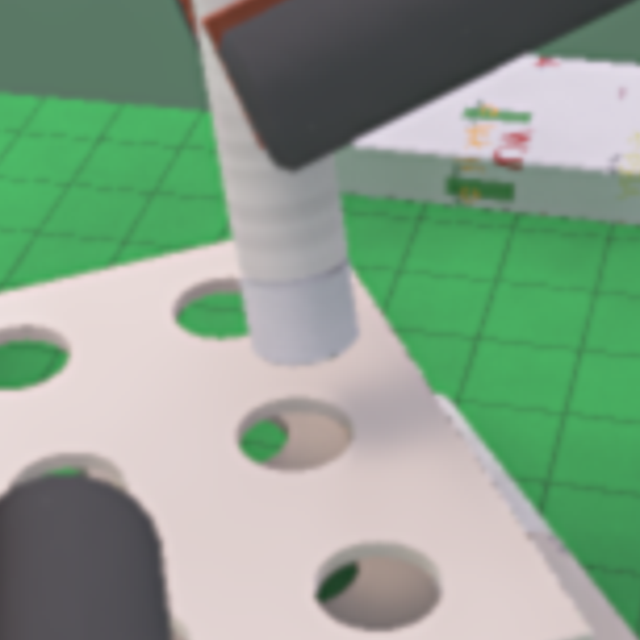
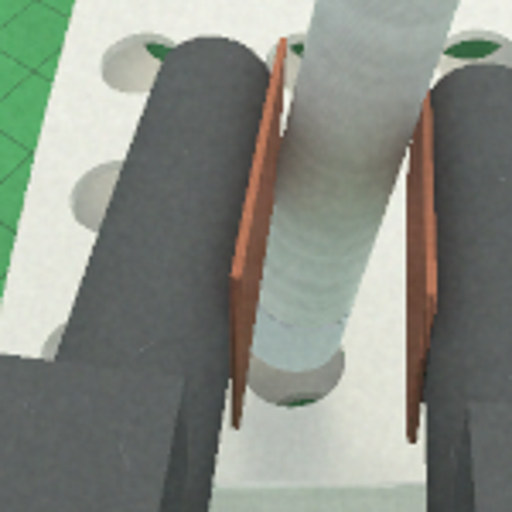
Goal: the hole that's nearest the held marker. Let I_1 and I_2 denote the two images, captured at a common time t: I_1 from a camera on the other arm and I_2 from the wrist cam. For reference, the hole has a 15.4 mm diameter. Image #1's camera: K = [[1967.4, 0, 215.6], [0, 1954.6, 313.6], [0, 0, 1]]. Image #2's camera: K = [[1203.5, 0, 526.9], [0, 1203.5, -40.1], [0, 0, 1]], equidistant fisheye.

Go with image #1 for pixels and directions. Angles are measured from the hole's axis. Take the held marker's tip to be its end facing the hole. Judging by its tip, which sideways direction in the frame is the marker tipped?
Right
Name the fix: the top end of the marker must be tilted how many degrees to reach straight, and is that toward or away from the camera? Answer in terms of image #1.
13 degrees toward the camera
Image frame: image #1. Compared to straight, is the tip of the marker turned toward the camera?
Yes
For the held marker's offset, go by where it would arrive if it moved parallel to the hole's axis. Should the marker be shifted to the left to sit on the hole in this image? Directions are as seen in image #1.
Yes
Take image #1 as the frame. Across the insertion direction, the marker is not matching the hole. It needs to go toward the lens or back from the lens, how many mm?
Toward the lens, 1.7 mm.
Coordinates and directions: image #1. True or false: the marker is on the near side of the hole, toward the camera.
False
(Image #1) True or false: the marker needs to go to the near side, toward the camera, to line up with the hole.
True
